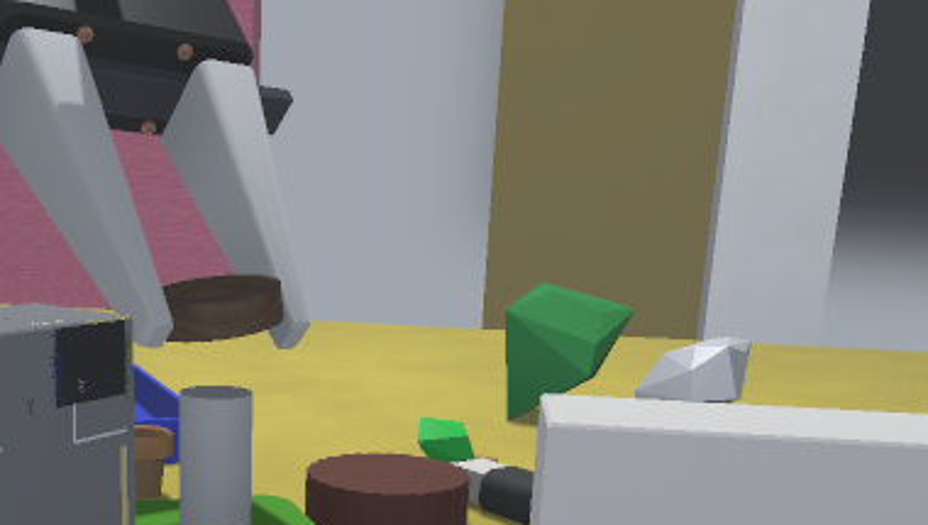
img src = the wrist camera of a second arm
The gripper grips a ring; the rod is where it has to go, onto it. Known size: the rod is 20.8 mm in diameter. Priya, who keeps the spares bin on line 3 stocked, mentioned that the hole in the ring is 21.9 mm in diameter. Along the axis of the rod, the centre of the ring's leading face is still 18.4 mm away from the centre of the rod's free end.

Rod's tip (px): x=216, y=392
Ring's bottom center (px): x=216, y=325
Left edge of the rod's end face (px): x=179, y=391
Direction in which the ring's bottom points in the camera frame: [0.10, 0.92, 0.37]
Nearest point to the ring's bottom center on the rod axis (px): x=216, y=327
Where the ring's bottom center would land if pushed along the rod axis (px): x=216, y=388

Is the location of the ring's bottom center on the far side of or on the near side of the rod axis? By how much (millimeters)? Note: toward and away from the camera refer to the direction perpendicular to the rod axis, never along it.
Can't tell exactly from this view: somewhere between 7.0 mm to the near side and 8.0 mm to the far side. I'd look again from closer, or from another side.

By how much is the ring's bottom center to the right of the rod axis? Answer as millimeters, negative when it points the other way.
0.0

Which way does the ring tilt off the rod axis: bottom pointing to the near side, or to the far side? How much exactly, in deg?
5° to the far side

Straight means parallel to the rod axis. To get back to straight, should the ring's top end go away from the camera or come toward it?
Away

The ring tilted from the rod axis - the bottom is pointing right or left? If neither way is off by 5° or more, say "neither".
Right
